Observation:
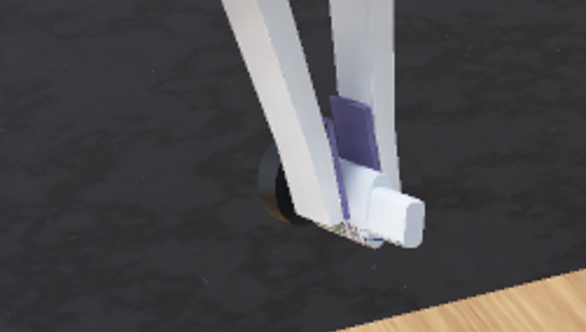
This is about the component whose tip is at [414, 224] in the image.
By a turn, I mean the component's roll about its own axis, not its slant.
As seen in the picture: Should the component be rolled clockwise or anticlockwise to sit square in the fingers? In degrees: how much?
Anticlockwise, 17.4°

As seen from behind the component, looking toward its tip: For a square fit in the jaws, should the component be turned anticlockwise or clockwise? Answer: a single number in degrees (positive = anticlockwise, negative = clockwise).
-17.4

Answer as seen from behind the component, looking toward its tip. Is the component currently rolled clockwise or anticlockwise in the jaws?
Anticlockwise

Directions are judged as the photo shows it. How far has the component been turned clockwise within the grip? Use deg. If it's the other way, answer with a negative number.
17.4
